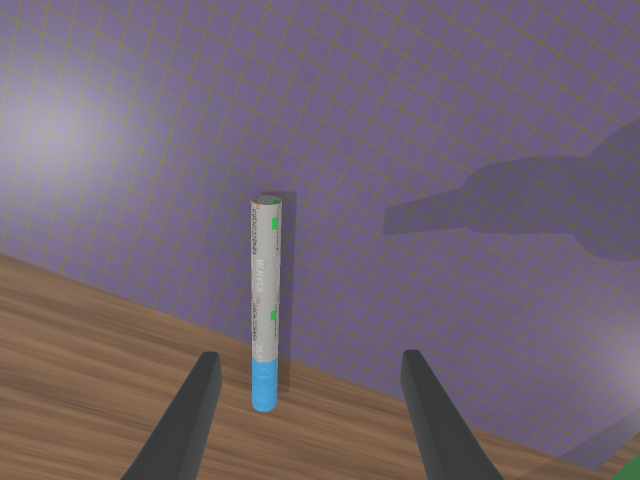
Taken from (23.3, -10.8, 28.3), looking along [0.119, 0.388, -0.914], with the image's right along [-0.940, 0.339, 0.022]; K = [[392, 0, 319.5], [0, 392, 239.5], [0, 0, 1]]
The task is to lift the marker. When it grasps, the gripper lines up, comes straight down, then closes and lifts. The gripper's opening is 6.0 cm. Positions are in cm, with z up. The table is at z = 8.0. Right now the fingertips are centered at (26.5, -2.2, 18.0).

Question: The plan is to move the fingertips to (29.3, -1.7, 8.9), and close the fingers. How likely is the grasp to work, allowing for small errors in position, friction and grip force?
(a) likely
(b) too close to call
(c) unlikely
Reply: b
